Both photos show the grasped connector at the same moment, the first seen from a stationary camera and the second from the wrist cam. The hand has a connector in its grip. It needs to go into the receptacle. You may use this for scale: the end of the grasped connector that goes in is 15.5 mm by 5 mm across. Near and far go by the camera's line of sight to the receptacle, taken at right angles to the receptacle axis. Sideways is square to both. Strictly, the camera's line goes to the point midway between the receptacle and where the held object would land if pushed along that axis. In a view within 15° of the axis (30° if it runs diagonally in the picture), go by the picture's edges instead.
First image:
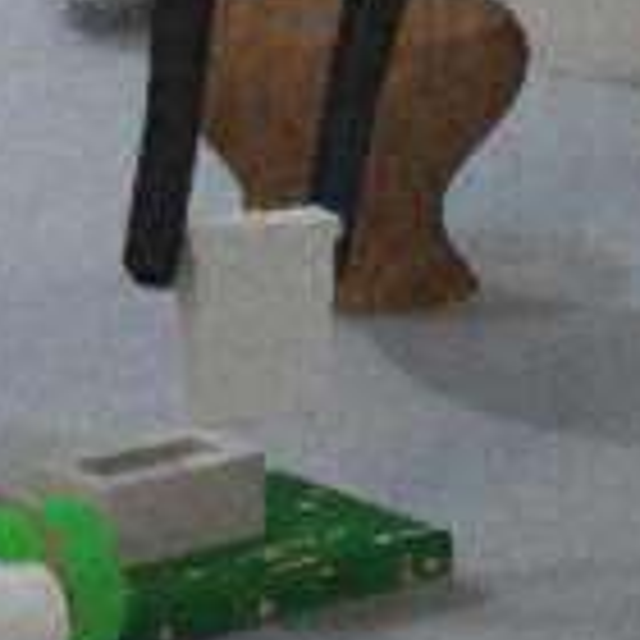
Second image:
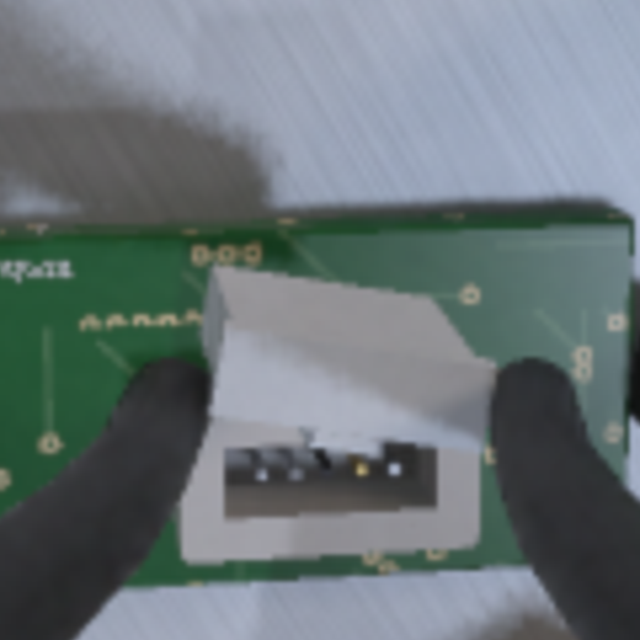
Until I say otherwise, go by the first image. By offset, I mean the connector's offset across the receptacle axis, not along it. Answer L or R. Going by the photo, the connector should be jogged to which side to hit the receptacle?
L
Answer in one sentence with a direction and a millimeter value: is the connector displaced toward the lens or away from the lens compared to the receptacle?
It is displaced 10 mm toward the lens.
